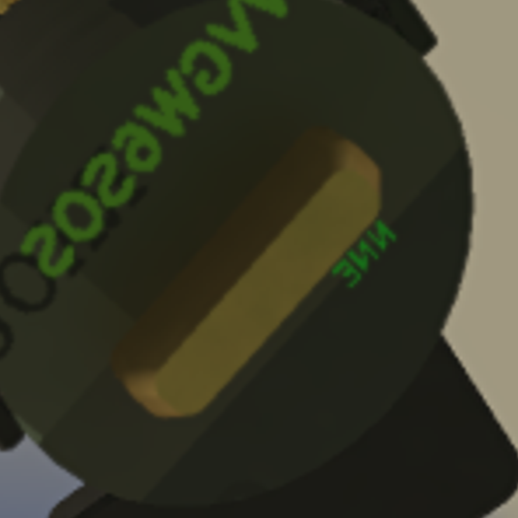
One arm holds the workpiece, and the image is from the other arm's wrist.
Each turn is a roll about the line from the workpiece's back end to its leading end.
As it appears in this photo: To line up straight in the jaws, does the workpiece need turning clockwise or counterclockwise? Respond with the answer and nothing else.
Clockwise
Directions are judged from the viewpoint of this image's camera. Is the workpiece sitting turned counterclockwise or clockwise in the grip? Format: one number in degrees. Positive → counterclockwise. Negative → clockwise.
7
